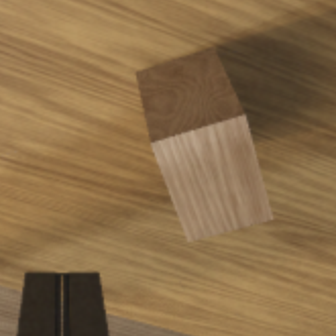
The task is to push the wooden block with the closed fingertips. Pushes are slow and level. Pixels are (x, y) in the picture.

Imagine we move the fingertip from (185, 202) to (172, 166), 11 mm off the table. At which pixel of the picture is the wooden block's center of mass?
(201, 142)

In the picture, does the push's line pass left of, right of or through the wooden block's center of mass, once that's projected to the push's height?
Left of it

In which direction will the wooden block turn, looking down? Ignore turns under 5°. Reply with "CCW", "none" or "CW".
CW
